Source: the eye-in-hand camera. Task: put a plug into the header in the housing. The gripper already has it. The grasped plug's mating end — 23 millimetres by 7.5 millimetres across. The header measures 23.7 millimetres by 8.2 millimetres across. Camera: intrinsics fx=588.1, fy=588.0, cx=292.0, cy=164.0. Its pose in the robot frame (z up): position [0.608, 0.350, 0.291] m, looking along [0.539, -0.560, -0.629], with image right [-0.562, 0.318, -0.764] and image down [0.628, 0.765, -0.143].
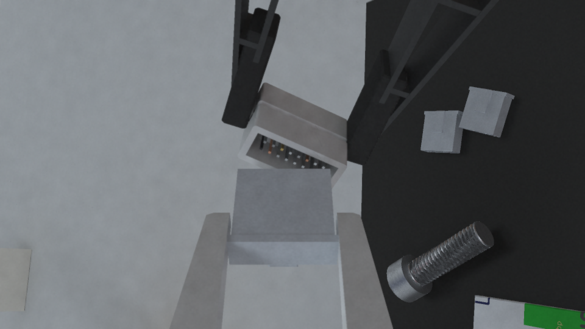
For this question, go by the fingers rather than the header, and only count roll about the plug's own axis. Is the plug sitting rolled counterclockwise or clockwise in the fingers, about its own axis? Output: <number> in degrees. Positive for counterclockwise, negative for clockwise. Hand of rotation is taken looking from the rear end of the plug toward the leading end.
0
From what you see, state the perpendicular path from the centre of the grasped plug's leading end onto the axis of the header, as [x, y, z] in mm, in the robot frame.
[0.6, 0.9, -1.7]
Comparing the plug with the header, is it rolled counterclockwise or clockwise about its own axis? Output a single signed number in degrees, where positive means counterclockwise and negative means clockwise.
26
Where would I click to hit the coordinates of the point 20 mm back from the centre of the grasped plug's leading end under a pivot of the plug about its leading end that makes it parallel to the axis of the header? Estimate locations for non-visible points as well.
[276, 234]
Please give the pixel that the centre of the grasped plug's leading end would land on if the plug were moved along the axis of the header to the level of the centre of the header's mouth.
[287, 156]
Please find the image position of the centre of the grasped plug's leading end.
[284, 178]
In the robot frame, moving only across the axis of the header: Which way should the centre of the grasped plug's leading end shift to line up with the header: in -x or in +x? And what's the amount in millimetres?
+x, 1 mm
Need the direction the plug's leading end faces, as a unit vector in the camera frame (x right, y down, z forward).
[0.00, -0.67, 0.74]
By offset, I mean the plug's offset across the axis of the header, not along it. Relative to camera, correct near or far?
Far
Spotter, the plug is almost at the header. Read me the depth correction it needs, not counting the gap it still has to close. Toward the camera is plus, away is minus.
-1 mm
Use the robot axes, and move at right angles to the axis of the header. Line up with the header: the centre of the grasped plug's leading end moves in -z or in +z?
-z
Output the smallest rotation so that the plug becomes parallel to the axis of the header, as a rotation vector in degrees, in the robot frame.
[6, -1, 1]
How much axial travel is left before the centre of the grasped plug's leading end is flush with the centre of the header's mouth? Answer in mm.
9 mm
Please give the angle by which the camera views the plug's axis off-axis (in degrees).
44°
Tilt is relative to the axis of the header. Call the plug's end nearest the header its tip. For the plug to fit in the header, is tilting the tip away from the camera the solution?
Yes
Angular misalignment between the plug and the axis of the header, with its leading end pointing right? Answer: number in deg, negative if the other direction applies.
-5
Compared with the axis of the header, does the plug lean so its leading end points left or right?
Left
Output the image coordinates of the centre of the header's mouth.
[292, 161]
